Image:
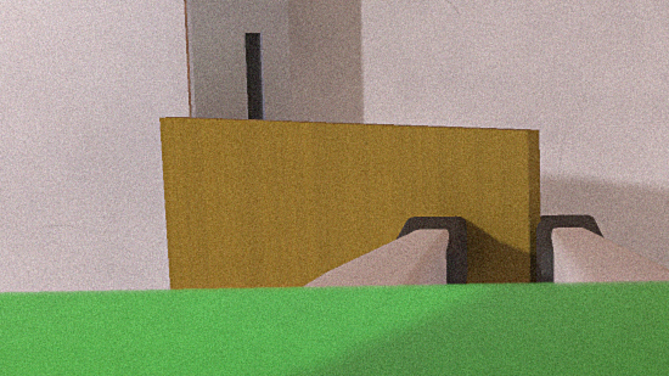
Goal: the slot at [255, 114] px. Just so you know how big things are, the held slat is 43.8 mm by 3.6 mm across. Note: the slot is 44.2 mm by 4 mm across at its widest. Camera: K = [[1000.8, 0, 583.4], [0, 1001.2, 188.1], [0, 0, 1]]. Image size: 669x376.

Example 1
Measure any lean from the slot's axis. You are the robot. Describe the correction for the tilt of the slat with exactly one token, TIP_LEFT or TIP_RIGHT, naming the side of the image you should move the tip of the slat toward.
TIP_RIGHT
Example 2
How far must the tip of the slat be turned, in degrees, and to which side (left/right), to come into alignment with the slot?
35 degrees, right
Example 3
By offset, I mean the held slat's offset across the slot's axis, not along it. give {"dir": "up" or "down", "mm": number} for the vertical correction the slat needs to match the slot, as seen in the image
{"dir": "up", "mm": 18.8}
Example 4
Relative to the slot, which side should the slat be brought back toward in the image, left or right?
Right
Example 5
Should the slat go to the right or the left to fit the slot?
It should go to the right.
